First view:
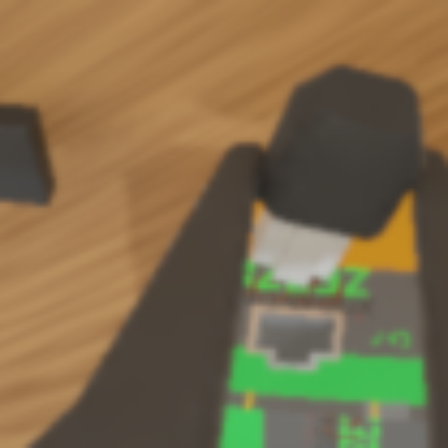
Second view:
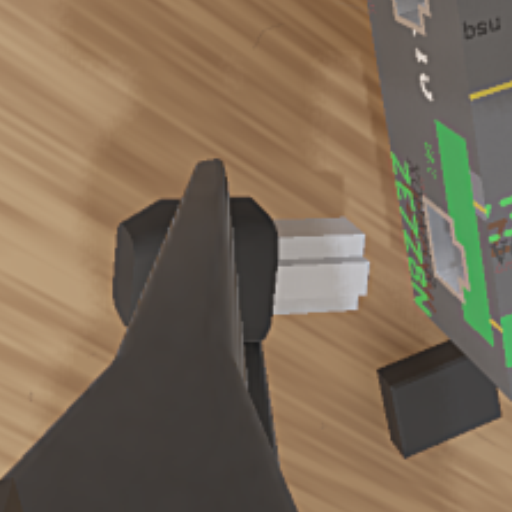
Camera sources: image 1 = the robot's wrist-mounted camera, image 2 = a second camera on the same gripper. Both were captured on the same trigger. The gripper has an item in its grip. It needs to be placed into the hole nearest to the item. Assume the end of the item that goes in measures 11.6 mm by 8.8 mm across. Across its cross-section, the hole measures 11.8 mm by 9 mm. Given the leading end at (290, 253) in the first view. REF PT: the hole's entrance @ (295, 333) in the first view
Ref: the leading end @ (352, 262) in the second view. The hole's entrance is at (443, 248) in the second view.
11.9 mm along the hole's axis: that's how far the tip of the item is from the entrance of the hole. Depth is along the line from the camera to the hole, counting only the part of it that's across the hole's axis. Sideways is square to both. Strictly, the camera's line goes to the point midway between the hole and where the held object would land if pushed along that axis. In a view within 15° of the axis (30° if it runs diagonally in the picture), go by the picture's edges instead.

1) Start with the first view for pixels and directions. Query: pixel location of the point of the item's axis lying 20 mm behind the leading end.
(334, 171)
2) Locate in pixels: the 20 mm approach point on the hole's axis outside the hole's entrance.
(295, 253)
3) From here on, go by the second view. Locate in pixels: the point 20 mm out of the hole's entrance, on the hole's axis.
(318, 293)
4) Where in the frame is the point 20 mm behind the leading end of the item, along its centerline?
(225, 268)
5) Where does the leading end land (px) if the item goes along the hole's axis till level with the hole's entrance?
(423, 237)
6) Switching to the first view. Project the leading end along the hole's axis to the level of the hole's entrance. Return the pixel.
(291, 299)
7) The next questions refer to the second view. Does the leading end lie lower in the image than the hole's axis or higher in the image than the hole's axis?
Higher
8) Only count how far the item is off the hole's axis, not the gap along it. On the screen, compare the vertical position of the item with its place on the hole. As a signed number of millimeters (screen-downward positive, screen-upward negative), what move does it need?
+2 mm
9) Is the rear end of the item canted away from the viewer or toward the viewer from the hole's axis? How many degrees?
10° toward
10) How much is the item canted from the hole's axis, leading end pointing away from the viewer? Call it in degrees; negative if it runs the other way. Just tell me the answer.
10
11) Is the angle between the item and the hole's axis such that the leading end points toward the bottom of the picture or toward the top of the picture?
Down
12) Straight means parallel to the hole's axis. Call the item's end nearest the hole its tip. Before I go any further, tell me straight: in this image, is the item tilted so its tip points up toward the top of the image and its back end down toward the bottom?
No
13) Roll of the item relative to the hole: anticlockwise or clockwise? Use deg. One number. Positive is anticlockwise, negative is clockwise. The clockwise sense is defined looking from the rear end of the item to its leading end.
3
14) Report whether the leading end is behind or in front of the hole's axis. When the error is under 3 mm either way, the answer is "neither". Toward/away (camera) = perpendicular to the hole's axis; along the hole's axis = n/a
Behind
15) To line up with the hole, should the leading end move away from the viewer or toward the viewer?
Toward
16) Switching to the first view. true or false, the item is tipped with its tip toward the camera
false
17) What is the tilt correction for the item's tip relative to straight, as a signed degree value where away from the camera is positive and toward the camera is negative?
-2°
